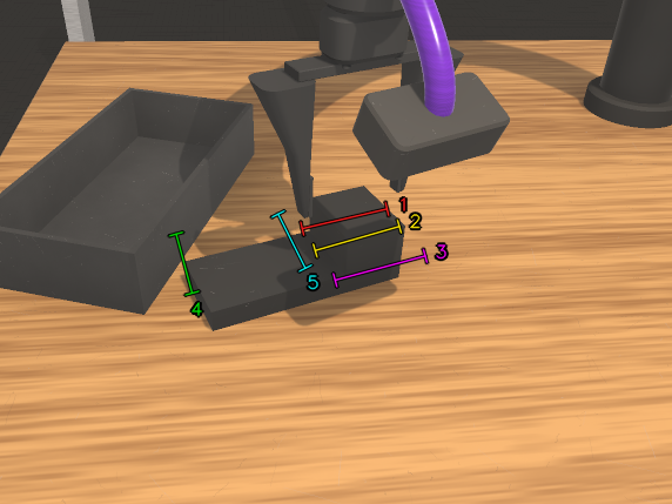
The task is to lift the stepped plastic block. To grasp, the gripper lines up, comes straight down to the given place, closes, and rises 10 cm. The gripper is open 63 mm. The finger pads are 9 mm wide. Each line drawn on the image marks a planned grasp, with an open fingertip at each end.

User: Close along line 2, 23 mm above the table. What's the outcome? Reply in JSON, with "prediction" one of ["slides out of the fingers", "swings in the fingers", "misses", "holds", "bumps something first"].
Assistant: {"prediction": "holds"}
